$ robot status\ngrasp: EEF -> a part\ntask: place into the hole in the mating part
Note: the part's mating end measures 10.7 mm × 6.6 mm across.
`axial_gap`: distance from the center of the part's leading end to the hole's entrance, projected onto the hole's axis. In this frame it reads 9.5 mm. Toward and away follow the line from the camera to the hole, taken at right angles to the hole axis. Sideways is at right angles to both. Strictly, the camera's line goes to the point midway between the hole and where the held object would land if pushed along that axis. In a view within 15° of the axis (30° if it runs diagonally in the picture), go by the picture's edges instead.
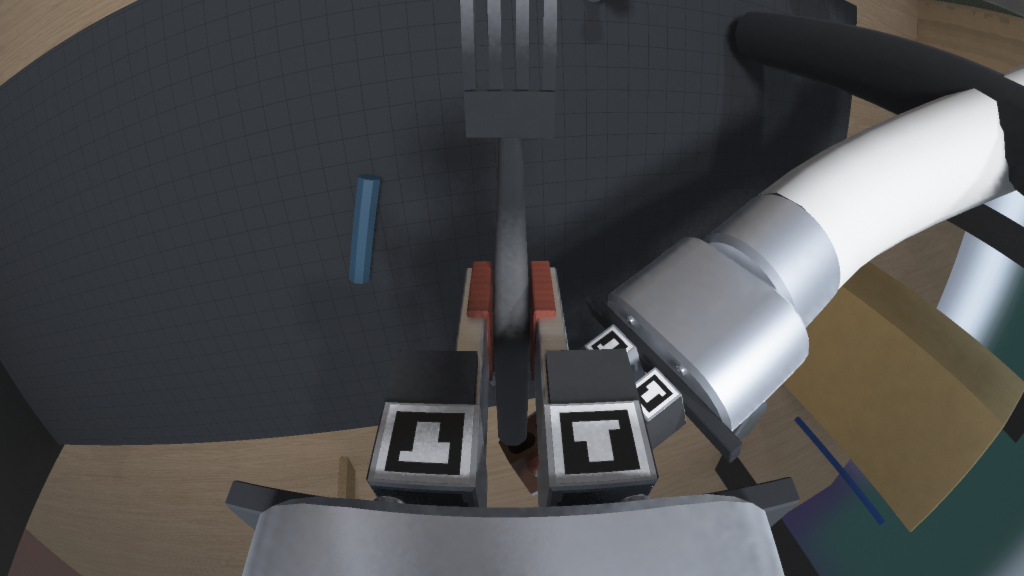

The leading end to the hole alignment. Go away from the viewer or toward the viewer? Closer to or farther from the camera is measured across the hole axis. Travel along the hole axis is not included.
away
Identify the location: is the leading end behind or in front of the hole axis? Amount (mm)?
2.8 mm in front
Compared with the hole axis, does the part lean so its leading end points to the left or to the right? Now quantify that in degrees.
15.5 degrees left
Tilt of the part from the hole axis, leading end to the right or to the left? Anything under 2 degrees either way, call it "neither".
left
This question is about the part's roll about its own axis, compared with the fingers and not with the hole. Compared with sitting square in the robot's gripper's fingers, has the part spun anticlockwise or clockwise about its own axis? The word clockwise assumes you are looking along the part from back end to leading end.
clockwise
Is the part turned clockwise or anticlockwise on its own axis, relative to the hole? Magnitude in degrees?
29.3 degrees clockwise
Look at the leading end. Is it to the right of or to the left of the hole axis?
left
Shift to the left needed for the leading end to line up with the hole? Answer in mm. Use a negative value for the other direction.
-2.8
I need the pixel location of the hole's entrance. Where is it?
(521, 442)
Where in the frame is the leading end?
(512, 441)
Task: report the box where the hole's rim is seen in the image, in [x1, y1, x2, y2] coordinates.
[508, 432, 535, 453]
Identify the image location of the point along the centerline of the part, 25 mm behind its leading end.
(512, 401)
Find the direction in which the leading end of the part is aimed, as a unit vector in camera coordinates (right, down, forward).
[0.01, 0.80, 0.60]
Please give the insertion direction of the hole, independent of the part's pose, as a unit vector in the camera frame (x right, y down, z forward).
[0.27, 0.73, 0.63]
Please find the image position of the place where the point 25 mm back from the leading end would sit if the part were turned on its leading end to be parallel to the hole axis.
(492, 407)
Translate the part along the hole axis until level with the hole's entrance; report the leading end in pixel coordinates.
(518, 451)
